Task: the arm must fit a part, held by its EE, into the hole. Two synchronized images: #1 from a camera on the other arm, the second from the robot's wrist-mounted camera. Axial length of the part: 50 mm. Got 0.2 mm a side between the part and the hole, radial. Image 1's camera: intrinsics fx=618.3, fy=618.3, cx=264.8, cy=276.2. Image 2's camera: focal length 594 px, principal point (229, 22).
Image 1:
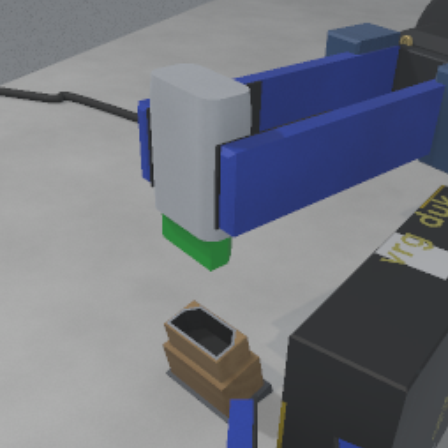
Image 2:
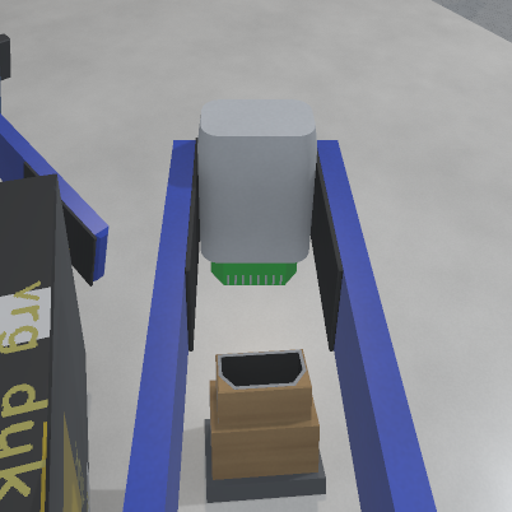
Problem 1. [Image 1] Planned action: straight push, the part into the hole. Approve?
No. Tilt the part's rear end 11° left and 7° towards the camera, pivoting on its tip. Twist it 4° counterclockwise, as seen from its rear end. Shift the part 5 mm left. Then push it straight in.
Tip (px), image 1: (200, 247)
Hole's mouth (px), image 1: (204, 329)
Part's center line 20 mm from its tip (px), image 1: (199, 187)
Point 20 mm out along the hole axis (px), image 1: (194, 287)
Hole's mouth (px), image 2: (262, 369)
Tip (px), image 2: (253, 269)
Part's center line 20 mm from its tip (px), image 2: (255, 213)
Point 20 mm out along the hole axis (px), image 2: (262, 309)
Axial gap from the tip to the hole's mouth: 36 mm
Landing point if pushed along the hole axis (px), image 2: (253, 380)
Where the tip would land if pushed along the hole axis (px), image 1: (218, 326)

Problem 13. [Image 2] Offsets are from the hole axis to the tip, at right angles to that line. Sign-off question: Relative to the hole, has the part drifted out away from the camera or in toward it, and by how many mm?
In toward the camera, 4 mm
